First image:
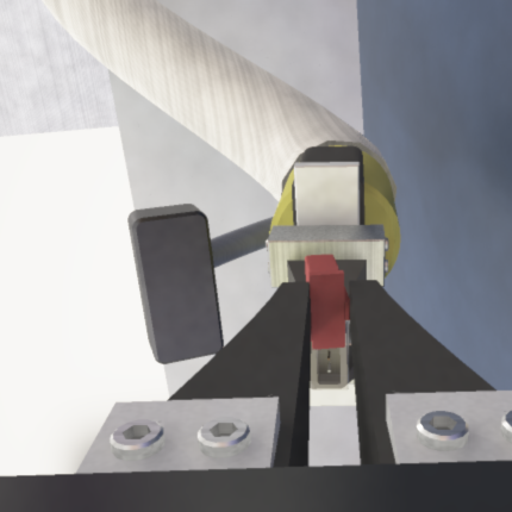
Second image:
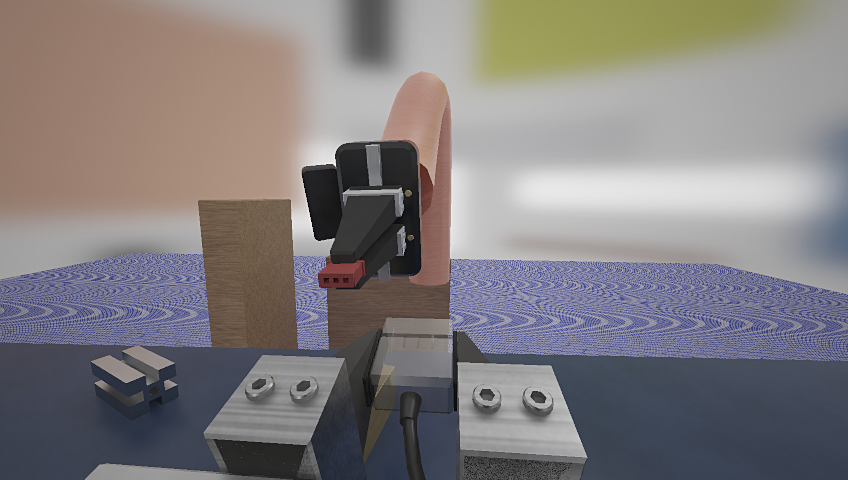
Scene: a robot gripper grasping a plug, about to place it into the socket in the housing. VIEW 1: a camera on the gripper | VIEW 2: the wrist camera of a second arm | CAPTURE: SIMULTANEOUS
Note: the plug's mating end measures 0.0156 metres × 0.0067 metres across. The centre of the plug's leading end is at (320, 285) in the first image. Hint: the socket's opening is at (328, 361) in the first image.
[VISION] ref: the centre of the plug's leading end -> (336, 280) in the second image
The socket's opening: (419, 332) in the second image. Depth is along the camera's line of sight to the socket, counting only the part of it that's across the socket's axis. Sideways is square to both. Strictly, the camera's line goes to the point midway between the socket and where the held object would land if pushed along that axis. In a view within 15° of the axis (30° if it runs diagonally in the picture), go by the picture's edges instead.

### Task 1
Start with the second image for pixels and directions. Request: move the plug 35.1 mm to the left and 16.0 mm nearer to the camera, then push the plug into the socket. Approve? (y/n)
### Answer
No. That move goes the wrong way. Tilt the plug's tail end 8.9° nearer to the camera, pivoting on its leading end. Shift the plug 35.1 mm to the right and 16.0 mm nearer to the camera. Then slide it straight in.
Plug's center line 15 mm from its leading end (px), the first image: (327, 310)
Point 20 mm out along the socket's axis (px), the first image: (325, 397)
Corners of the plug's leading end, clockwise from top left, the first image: (304, 255), (333, 253), (335, 315), (307, 317)
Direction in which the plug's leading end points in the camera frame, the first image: [-0.13, -0.39, 0.91]
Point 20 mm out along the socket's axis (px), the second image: (424, 297)
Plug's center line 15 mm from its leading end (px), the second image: (346, 268)
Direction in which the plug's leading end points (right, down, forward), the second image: [-0.05, 0.26, -0.96]
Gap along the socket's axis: 31.7 mm
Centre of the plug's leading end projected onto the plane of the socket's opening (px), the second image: (303, 330)
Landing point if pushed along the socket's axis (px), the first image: (325, 241)
